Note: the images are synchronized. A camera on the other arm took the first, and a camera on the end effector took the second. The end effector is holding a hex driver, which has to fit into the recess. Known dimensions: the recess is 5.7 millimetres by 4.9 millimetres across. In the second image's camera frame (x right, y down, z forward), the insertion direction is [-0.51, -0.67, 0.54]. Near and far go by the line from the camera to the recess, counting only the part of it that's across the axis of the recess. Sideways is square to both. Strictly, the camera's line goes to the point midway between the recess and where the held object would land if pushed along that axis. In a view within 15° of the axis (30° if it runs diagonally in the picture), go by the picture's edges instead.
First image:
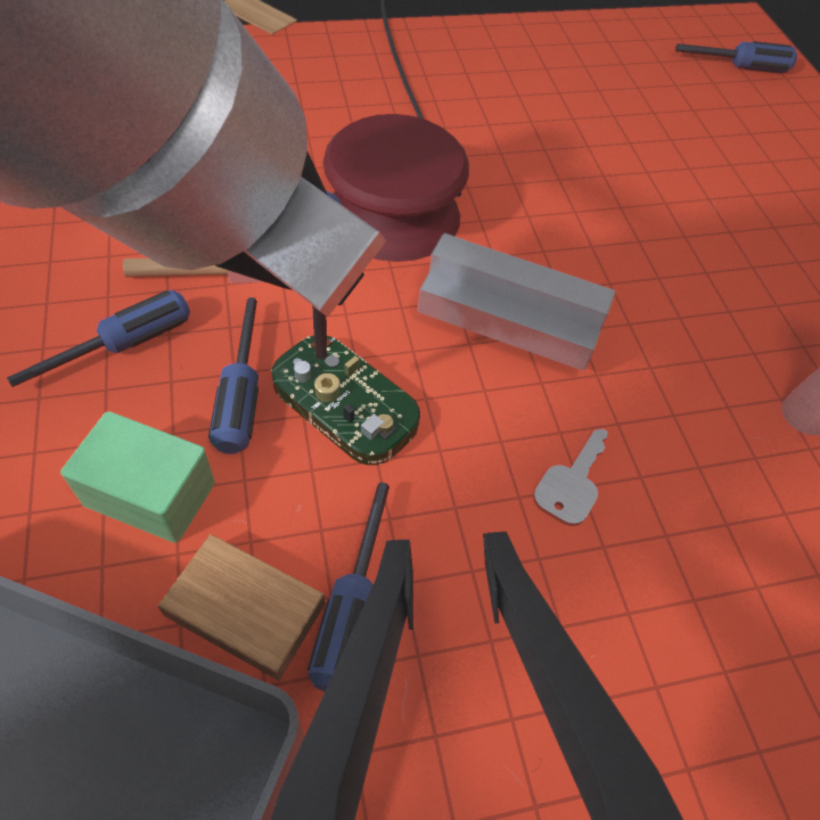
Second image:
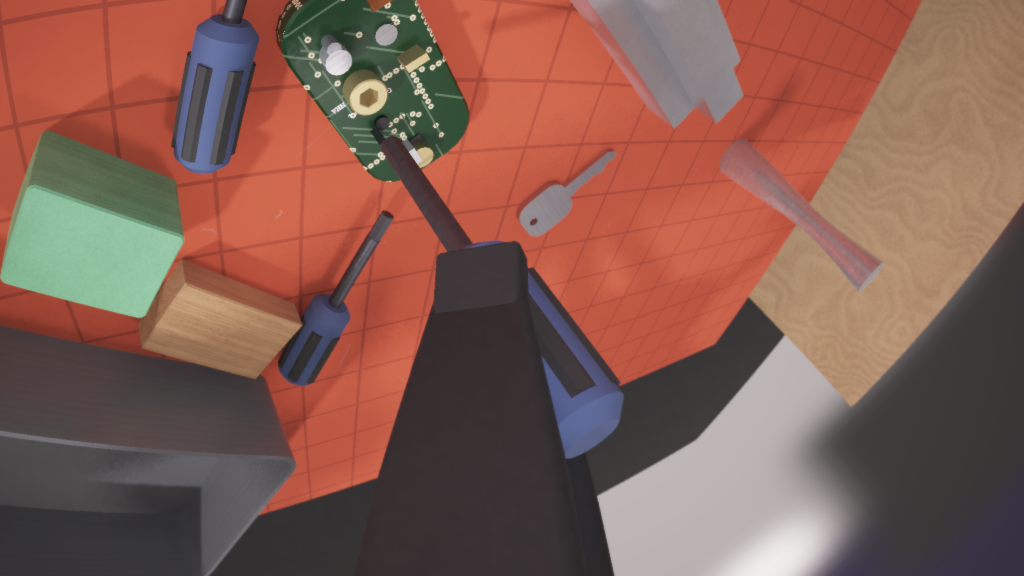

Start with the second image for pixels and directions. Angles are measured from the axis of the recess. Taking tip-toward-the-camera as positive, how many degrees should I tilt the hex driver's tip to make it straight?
-2 degrees
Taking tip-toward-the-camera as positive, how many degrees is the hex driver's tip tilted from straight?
2 degrees
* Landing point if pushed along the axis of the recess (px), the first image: (323, 386)
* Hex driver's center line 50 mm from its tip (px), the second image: (491, 293)
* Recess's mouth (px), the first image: (327, 382)
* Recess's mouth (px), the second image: (369, 98)
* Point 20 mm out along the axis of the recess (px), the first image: (325, 354)
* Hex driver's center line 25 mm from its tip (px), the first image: (319, 316)
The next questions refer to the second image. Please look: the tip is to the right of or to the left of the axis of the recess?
Left
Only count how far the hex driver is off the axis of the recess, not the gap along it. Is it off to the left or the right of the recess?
left
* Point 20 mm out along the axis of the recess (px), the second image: (396, 134)
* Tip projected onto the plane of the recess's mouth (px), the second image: (361, 103)
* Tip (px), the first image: (321, 355)
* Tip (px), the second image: (389, 143)
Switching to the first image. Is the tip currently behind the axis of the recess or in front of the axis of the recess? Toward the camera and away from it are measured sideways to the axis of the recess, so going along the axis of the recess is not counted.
In front
